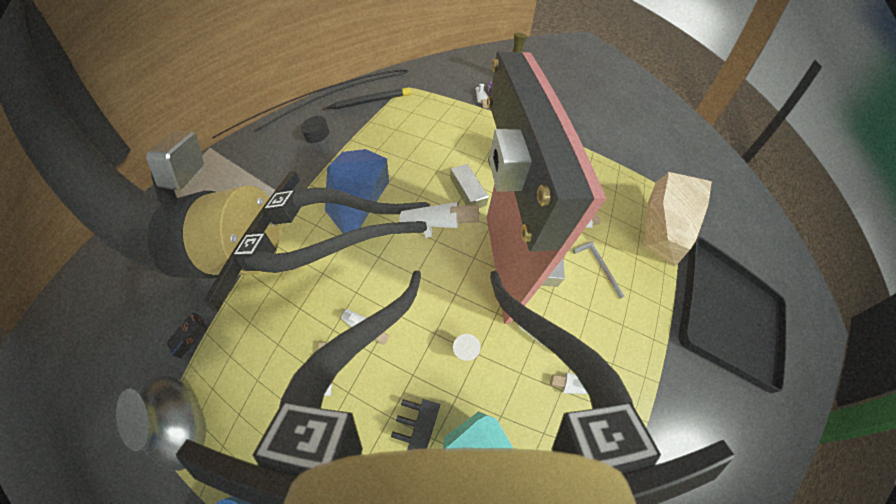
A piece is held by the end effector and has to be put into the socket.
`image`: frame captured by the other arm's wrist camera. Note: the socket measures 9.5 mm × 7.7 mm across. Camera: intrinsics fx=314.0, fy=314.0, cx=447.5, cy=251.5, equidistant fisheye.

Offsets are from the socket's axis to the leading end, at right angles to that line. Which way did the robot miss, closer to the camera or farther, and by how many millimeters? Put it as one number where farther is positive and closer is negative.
+26.5 mm
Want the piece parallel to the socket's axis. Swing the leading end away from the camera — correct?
Yes
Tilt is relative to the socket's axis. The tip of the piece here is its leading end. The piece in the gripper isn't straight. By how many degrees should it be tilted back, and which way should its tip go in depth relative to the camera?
13°, tip away from the camera
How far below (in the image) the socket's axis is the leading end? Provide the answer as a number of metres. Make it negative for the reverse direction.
0.0228
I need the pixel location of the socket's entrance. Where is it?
(495, 160)
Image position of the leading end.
(478, 213)
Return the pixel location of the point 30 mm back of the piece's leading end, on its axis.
(417, 216)
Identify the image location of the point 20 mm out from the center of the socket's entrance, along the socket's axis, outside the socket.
(445, 162)
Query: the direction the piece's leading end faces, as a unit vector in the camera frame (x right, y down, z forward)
[0.99, -0.03, -0.16]
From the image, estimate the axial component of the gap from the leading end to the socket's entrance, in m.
0.0033 m
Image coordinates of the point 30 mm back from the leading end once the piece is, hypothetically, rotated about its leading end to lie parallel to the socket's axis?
(415, 217)
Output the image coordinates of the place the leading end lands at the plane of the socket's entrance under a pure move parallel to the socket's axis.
(485, 213)
